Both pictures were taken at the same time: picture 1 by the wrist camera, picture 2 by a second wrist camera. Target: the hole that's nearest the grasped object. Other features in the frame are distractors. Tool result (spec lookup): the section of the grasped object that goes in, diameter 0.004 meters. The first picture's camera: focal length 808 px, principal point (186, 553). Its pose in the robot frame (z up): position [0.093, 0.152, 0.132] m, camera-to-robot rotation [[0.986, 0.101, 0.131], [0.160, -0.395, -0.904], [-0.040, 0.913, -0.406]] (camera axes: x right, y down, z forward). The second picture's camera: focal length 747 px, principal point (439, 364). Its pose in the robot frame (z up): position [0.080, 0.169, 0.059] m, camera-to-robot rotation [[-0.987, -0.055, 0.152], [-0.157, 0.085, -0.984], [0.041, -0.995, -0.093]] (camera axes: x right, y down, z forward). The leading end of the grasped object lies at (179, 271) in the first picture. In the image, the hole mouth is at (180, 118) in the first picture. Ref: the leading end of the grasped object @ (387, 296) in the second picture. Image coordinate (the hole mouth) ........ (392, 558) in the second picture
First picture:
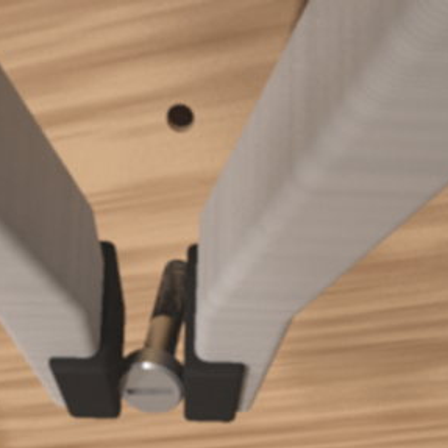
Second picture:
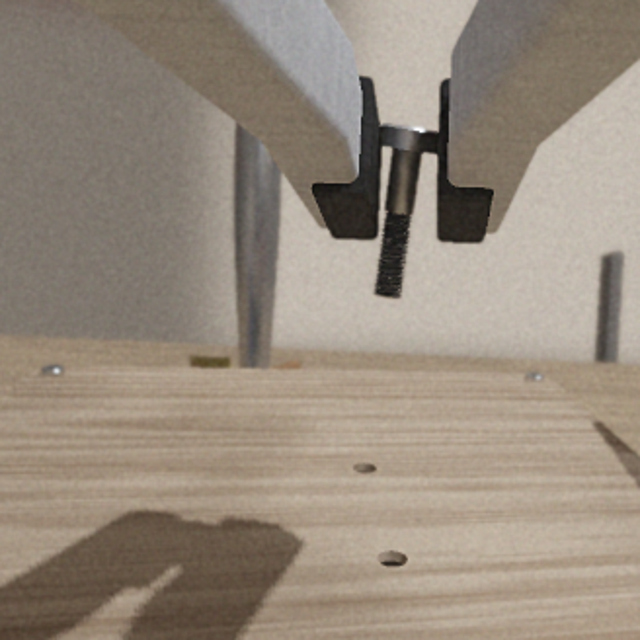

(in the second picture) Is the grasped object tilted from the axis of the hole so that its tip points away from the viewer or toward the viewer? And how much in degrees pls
Toward, 1°

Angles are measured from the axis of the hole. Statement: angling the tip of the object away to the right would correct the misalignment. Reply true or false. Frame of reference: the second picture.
true

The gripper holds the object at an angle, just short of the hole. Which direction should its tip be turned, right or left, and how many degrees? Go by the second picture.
Right, 4 degrees
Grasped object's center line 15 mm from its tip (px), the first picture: (158, 353)
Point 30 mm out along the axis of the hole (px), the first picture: (159, 232)
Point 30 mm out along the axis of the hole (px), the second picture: (408, 360)
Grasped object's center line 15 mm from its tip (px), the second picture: (403, 178)
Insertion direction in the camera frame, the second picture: [-0.09, 0.95, 0.29]
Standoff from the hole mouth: 38.5 mm
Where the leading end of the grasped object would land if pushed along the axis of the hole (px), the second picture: (368, 557)
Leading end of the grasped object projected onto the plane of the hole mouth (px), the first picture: (202, 118)

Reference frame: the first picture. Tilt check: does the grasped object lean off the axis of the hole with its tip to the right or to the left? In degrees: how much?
Right, 3°

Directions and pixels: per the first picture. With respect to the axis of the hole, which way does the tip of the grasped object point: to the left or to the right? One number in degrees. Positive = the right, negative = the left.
3

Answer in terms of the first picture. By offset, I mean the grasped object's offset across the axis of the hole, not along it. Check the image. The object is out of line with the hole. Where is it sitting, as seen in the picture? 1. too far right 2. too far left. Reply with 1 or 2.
1

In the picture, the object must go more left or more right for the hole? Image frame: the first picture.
More left
